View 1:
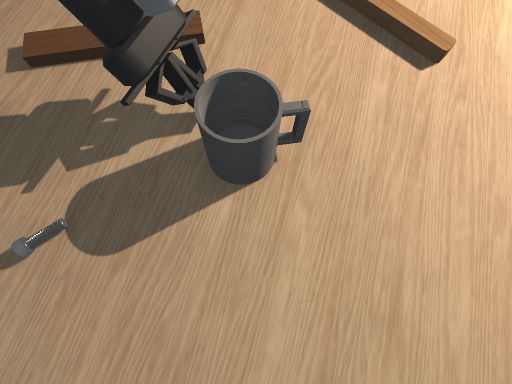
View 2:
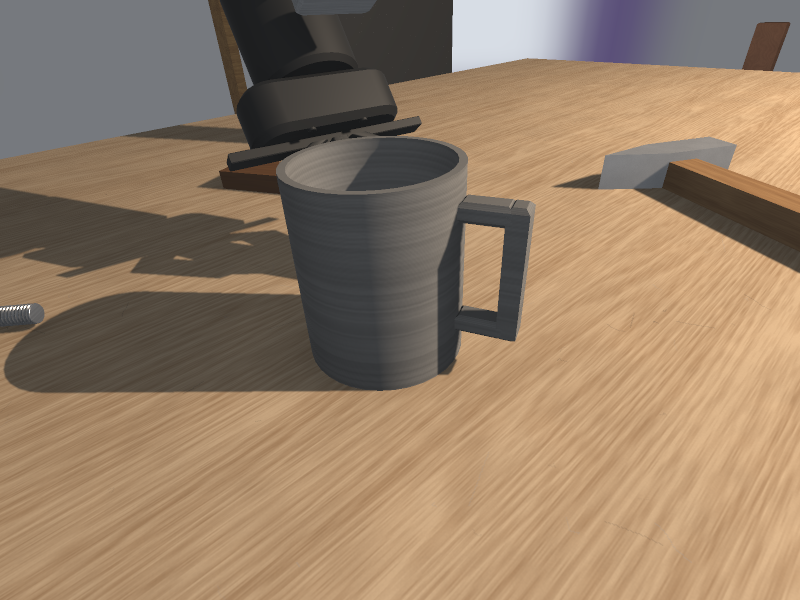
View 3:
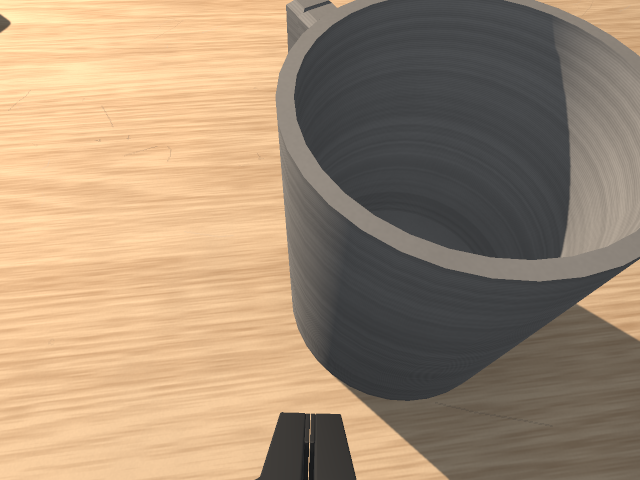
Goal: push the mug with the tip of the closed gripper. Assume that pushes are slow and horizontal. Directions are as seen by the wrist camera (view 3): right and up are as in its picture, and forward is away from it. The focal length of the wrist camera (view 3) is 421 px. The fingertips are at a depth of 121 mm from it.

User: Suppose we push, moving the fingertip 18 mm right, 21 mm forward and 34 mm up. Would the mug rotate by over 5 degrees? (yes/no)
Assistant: no
